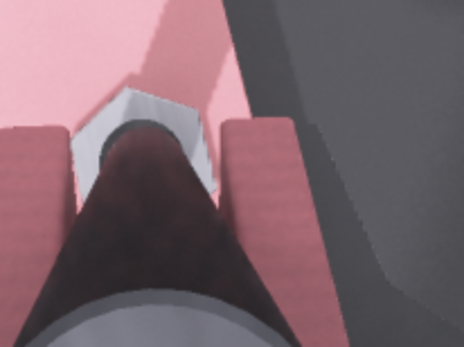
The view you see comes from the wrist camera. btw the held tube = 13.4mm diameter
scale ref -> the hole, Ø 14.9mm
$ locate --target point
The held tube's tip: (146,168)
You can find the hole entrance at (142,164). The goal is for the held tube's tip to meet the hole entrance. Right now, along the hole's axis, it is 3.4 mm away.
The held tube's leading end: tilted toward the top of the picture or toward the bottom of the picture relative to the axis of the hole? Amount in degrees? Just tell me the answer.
0 degrees

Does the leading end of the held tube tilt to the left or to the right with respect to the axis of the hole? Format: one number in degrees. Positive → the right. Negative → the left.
0
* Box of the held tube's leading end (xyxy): [106, 126, 186, 212]
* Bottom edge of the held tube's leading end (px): (146,212)
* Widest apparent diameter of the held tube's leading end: 86 px
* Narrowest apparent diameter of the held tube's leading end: 80 px
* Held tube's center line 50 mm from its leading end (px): (148,212)
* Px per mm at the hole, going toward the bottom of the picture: 6.3
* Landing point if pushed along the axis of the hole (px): (146,166)
